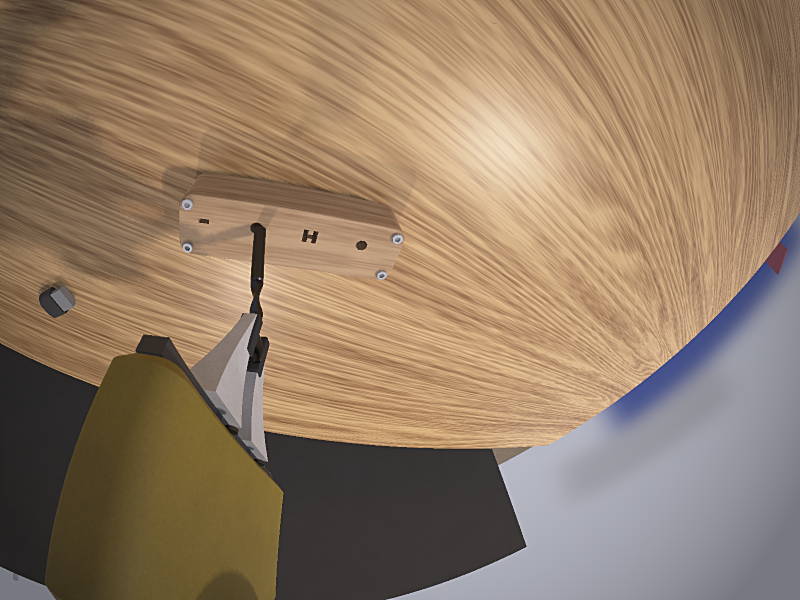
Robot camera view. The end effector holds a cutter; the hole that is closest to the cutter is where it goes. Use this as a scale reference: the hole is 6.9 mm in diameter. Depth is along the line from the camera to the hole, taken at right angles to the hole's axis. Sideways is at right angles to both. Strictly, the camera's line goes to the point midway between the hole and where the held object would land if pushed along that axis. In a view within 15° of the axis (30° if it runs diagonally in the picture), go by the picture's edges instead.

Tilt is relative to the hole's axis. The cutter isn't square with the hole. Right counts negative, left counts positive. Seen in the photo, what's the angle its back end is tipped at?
-7.2°
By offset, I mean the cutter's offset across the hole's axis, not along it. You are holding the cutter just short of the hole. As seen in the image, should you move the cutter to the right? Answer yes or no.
No
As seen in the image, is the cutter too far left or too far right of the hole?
Too far right
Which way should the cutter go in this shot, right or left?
It should go left.
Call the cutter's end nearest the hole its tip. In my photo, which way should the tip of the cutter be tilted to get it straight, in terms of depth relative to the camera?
Away from the camera
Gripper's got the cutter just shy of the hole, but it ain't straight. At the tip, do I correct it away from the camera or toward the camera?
Away
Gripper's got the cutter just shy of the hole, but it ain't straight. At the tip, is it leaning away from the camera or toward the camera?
Toward
